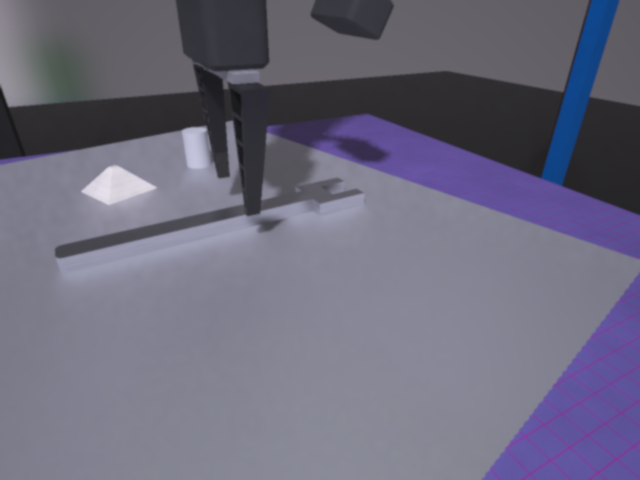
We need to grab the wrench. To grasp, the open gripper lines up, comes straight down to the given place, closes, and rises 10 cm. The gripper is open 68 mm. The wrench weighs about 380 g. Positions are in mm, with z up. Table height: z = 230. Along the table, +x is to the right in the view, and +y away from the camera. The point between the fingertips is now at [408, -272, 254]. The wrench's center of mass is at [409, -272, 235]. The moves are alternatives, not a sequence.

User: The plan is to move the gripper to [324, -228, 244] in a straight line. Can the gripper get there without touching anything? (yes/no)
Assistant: yes

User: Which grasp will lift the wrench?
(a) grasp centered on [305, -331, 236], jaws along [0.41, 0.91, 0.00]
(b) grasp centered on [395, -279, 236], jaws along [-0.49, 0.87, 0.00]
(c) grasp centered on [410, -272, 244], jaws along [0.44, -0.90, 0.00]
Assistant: (b)

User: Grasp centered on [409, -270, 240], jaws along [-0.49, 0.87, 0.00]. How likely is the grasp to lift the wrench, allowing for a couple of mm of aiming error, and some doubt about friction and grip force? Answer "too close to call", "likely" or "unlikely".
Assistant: too close to call

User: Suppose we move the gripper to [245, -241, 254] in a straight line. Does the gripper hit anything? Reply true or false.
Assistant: false
